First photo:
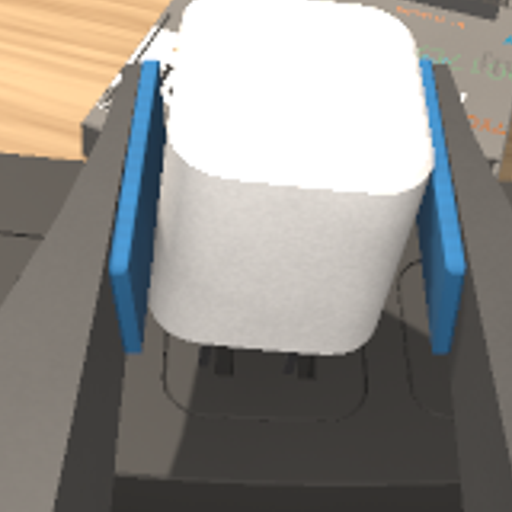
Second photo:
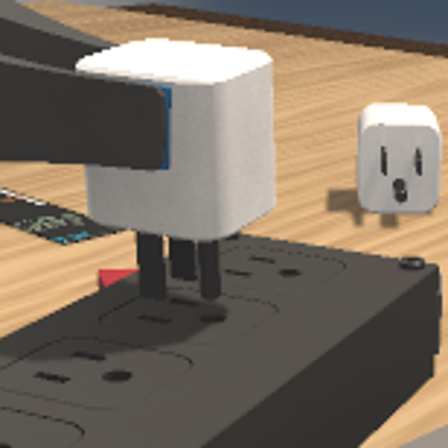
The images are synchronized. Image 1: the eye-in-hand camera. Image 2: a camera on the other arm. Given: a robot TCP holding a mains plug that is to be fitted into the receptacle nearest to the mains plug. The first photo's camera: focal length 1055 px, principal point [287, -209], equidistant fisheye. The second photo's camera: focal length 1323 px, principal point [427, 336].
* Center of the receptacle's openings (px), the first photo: [265, 332]
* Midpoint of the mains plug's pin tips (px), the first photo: [246, 328]
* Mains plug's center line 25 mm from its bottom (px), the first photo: [269, 227]
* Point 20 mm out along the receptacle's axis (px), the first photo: [275, 255]
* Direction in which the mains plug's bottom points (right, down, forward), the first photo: [-0.15, 0.90, 0.42]
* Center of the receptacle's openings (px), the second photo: [190, 314]
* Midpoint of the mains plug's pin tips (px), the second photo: [188, 292]
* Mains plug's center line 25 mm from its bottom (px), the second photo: [182, 186]
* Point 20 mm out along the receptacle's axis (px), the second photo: [188, 228]
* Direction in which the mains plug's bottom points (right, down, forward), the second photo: [-0.02, 0.91, 0.41]
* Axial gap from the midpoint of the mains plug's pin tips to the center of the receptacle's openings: 4 mm
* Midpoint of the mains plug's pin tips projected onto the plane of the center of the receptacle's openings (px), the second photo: [188, 308]
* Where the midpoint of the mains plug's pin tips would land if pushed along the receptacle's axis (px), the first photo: [245, 342]

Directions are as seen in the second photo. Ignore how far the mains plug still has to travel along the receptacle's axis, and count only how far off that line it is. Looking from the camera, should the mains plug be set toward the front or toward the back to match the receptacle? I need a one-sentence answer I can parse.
It should be set toward the front.

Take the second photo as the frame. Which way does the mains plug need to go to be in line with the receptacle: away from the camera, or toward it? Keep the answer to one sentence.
It needs to go toward the camera.

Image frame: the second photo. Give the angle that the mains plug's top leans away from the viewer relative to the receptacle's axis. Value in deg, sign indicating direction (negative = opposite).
-3.2

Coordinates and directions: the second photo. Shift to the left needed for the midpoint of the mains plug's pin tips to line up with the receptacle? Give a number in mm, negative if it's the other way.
0

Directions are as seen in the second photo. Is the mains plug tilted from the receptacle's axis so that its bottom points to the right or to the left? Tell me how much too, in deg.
1.8° right

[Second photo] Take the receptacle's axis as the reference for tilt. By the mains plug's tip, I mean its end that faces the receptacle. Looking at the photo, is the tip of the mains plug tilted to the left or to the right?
To the right.

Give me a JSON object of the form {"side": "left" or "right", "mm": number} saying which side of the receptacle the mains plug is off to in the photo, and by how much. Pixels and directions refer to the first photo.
{"side": "left", "mm": 3}

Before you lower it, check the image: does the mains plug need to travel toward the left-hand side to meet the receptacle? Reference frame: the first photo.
No

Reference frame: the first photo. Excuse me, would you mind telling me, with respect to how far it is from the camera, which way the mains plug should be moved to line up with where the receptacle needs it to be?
Farther from the camera

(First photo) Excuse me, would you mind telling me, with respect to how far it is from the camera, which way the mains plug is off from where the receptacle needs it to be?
Too near the camera
